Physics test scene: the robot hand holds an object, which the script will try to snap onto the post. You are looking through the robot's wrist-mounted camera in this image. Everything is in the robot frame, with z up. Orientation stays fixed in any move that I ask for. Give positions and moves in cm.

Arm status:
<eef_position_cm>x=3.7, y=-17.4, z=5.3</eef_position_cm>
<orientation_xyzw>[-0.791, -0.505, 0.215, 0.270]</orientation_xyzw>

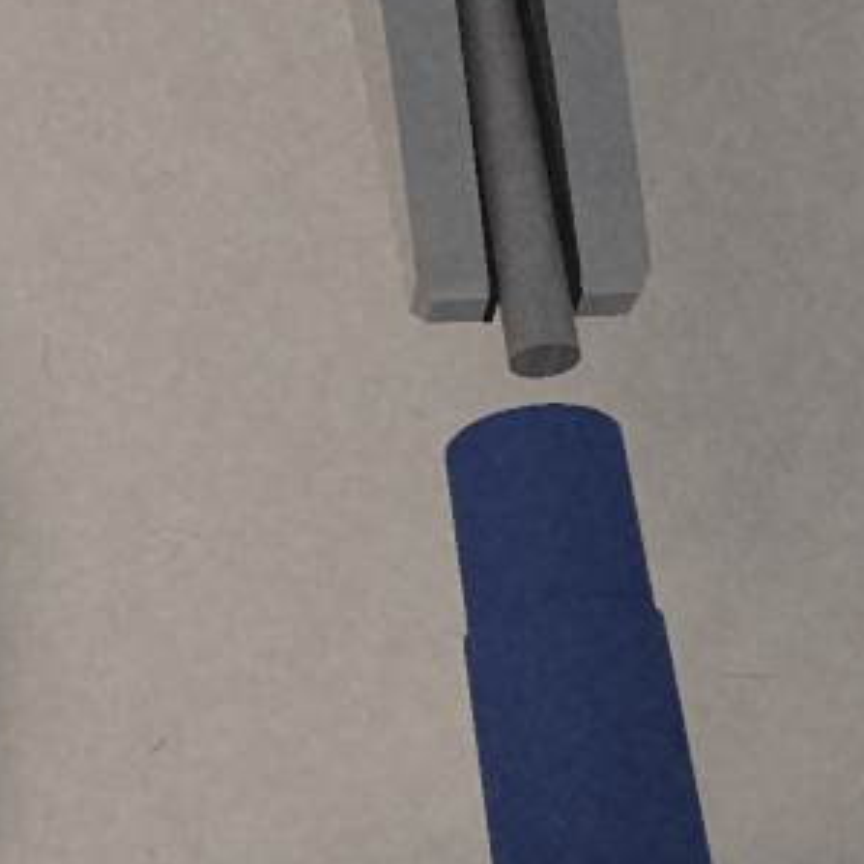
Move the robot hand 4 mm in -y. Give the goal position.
x=3.7, y=-17.8, z=5.3
